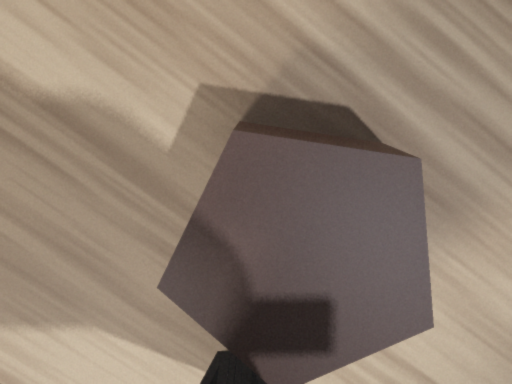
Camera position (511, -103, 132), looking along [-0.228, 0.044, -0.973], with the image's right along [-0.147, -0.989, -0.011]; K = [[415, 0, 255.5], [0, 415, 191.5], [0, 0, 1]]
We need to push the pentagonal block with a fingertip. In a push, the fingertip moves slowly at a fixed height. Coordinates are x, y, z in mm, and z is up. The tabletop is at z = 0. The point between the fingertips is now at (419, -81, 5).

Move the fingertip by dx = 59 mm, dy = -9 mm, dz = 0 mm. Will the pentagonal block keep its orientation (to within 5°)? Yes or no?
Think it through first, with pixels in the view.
The push goes from (237, 369) to (236, 205).
In the view, it goes mostly up.
The center of mass is at (298, 243). Projected to the push's height, it's at (295, 231).
The push's line passes left of the center of mass.
Pushing up, left of the center of mass, turns it clockwise.
Answer: No
